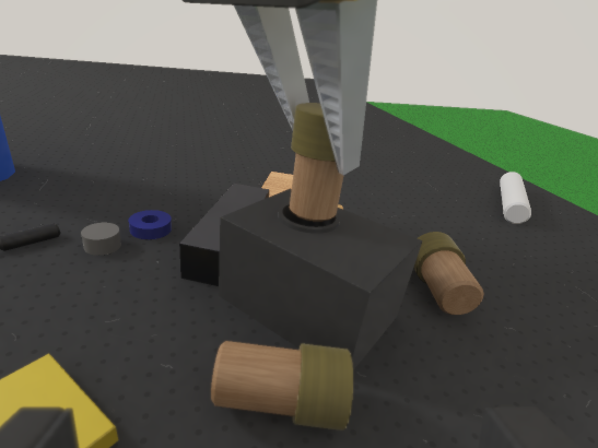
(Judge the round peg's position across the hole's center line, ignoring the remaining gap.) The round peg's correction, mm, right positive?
-1.7 mm
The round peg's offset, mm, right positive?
1.7 mm
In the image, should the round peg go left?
Yes
